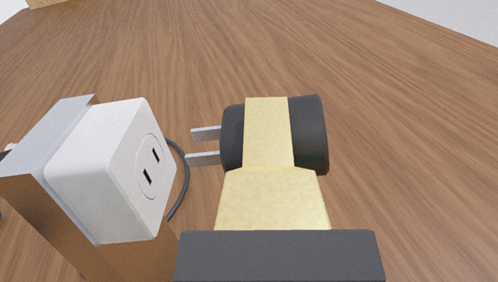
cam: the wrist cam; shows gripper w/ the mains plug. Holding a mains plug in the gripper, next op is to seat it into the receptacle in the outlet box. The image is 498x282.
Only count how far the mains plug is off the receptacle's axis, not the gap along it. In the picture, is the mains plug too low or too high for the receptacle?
It's too high in the picture.

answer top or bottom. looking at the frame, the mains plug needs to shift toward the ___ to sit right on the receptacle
bottom

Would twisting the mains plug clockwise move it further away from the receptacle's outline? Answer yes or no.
No

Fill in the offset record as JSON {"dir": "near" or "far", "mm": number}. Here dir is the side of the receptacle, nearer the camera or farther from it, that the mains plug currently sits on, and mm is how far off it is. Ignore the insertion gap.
{"dir": "near", "mm": 3.2}

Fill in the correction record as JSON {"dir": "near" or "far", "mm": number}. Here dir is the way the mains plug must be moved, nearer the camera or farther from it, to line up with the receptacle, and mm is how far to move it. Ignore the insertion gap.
{"dir": "far", "mm": 3.2}

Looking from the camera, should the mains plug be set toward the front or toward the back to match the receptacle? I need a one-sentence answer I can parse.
It should be set toward the back.

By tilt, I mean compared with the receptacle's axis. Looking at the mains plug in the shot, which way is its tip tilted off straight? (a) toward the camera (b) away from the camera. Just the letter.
b

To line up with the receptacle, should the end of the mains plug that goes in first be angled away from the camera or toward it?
toward

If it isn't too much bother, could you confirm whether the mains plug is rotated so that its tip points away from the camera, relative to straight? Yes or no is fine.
Yes
